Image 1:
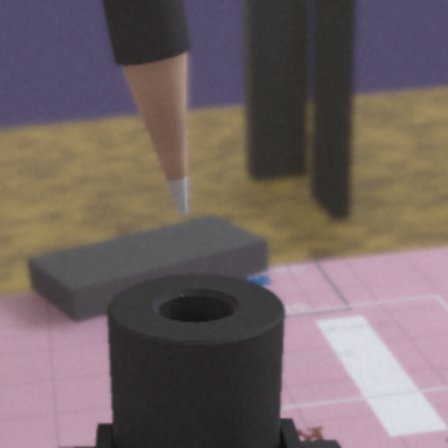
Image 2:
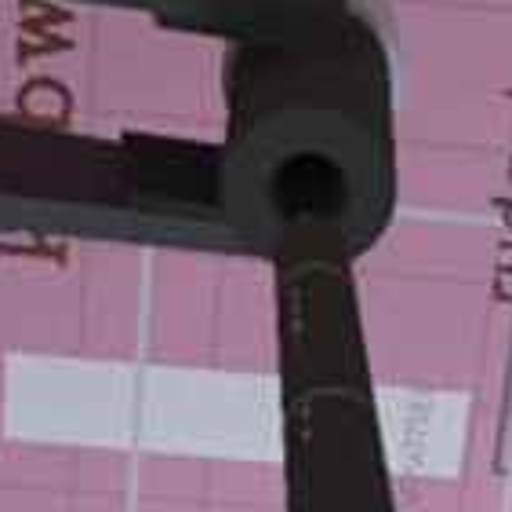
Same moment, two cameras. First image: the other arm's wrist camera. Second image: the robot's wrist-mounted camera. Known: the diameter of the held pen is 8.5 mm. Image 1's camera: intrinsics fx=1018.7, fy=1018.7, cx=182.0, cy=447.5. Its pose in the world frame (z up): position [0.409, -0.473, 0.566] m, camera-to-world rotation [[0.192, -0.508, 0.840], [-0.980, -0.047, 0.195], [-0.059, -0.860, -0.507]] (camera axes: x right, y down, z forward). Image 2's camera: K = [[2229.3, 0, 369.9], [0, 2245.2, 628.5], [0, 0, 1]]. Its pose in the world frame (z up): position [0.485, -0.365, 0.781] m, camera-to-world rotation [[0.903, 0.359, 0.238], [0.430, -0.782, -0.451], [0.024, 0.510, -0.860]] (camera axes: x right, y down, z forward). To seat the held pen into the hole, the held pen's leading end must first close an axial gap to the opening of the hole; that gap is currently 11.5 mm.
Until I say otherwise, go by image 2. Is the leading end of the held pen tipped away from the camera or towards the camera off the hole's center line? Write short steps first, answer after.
If it were straight, the held pen would be seen about 23° from end-on
It's seen about 13° from end-on
Its back end leans 23 - 13 = 10° towards the camera, so its leading end points away from the camera
=> away

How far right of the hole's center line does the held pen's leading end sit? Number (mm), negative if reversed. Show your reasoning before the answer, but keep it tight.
Leading end at (306, 216), hole at (308, 190)
Gap along the axis ≈ 11.5 mm
Pushed straight in, it lands at (307, 179)
Its miss has a component of 1.2 px left
Scale that way ≈ 8.16 px/mm
Offset = 1.2 / 8.16 = 0.1 mm
=> -0.1

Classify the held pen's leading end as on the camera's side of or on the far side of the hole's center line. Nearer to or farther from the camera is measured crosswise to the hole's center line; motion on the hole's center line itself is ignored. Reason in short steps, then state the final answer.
Image 2: leading end at (306, 216), hole at (308, 190)
Image 1: leading end at (183, 214), hole at (195, 304)
Let g be the gap along the axis, d the offset away from image 2's camera, and s the offset to the right in image 2
s ≈ -0.2 mm
In image 2 it looks 3.0 mm out along the axis: 0.38 g + 0.92 d = 3.0
In image 1 it looks 10.5 mm out along the axis: 0.92 g + 0.08 d + 0.37 s = 10.5
Solving: g = 11.6 mm, d = -1.5 mm
=> camera's side

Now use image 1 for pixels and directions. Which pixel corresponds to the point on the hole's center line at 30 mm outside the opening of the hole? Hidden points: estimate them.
(195, 46)

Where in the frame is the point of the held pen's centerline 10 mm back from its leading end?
(167, 129)

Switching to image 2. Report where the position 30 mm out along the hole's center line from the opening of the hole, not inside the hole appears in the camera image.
(305, 295)

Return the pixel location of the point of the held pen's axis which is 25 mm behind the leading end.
(312, 270)

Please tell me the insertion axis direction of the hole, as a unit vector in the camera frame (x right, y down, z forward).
[-0.01, -0.55, 0.83]

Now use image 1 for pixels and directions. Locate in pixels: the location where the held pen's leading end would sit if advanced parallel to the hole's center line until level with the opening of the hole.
(184, 306)

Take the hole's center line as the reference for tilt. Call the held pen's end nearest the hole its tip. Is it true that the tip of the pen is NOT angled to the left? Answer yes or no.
yes
